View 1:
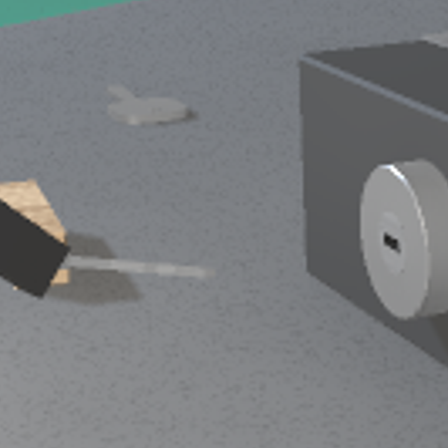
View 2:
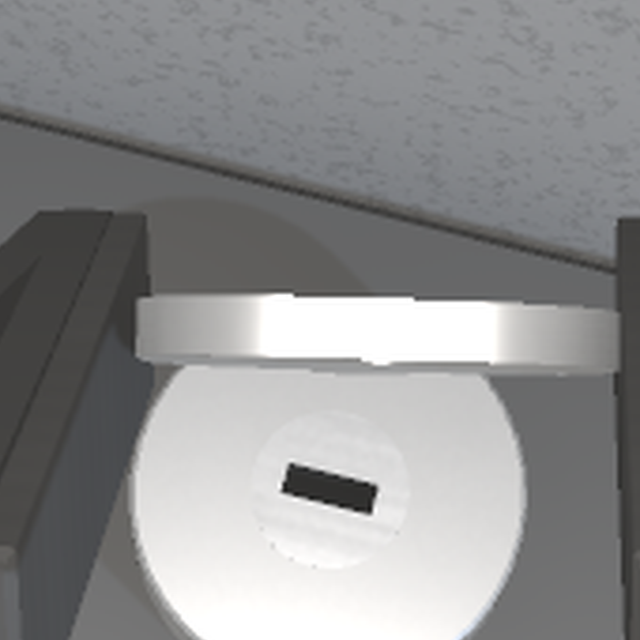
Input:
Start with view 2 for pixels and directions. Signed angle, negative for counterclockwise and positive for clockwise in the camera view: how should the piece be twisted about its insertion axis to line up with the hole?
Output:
13°
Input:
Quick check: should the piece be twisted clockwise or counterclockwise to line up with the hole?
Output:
clockwise
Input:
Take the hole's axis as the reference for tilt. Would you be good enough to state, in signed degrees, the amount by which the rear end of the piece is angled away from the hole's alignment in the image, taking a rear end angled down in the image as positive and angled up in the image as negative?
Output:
+13°
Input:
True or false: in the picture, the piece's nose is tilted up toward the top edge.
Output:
True
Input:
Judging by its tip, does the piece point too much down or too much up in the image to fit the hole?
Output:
up
